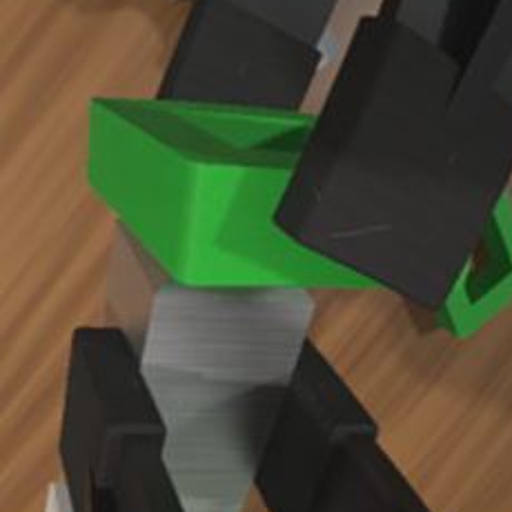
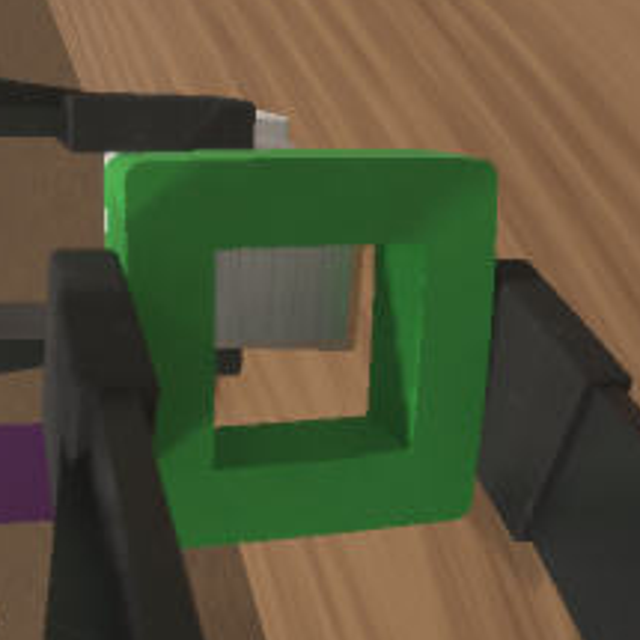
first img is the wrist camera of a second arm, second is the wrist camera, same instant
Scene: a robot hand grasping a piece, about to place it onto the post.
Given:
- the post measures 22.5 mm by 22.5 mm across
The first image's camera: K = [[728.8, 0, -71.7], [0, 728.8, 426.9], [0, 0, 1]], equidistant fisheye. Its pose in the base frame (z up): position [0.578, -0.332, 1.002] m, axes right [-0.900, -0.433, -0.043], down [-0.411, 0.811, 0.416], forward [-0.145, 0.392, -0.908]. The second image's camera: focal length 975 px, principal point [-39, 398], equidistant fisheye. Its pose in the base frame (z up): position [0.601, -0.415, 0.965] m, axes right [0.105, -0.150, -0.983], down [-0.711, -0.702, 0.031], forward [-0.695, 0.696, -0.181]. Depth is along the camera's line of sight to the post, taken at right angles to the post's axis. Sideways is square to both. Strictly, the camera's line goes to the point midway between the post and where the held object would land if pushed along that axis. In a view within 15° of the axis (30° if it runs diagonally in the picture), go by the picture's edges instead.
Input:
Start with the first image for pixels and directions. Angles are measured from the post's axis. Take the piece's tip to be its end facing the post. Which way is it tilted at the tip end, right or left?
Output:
right
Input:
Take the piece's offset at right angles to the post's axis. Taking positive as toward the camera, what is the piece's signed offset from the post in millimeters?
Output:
-3.1 mm
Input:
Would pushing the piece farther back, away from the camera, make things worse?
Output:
Yes
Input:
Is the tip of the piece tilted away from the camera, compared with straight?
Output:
No
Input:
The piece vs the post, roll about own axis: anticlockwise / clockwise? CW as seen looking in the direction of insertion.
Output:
anticlockwise
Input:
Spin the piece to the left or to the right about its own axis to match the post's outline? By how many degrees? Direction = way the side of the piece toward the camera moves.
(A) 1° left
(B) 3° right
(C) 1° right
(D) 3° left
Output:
D
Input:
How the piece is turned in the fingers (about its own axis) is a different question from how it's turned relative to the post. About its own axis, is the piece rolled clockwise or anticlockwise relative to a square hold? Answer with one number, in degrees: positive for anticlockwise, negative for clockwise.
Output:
3
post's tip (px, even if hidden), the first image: [213, 244]
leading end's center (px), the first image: [264, 226]
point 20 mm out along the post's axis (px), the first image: [240, 103]
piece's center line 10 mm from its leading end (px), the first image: [274, 155]
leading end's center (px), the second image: [281, 327]
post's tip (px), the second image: [279, 262]
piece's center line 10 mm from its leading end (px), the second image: [311, 349]
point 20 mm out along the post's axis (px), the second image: [323, 303]
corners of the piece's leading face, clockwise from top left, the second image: [102, 153], [442, 149], [423, 476], [111, 504]
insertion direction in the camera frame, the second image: [0.09, -0.33, 0.94]
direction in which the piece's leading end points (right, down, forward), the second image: [-0.01, -0.30, 0.95]
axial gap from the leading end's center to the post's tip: 0.0034 m
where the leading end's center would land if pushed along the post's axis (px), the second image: [275, 320]
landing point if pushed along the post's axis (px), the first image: [259, 247]
